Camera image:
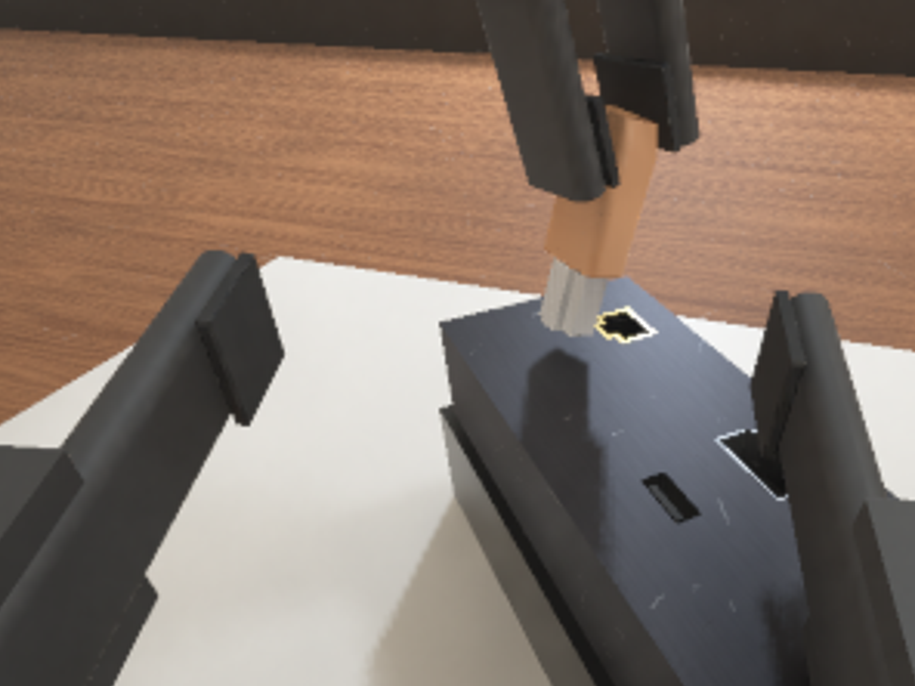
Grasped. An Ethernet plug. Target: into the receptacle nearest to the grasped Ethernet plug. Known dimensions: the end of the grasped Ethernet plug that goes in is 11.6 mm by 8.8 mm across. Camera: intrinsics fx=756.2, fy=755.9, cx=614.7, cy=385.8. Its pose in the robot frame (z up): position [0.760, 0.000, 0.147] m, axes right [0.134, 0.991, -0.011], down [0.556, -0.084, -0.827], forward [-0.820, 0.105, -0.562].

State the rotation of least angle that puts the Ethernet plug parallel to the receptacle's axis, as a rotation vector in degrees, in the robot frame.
[17, 6, 0]

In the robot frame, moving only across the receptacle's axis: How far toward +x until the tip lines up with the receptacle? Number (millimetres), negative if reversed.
-6

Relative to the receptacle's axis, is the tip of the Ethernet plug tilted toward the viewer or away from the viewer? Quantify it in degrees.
toward, 8°

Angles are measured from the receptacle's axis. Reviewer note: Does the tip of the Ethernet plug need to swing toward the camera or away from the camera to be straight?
The tip needs to swing 8° away from the camera.

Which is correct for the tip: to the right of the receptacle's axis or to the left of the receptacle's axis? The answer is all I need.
left

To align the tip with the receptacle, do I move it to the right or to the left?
right

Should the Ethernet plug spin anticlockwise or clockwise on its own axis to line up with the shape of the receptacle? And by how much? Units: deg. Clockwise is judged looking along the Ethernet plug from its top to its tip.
Hard to tell from this view: probably between 28° clockwise and 1° anticlockwise. I'd look again from closer, or from another side.

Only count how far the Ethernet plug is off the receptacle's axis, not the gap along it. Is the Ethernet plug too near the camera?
Yes

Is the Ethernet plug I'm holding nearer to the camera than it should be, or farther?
It's nearer than it should be.

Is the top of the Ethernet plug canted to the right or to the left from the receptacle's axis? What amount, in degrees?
right, 16°

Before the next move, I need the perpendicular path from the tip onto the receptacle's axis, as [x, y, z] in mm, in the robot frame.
[-5.9, 14.5, 0.0]

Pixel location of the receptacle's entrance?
(625, 324)

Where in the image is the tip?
(565, 325)

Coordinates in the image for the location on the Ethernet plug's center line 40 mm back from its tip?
(612, 149)

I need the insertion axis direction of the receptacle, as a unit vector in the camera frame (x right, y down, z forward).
[0.01, 0.83, 0.56]

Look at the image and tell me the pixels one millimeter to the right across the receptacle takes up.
4.2

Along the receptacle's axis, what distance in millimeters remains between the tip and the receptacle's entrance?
4 mm

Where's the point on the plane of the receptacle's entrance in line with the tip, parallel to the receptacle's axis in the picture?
(566, 342)
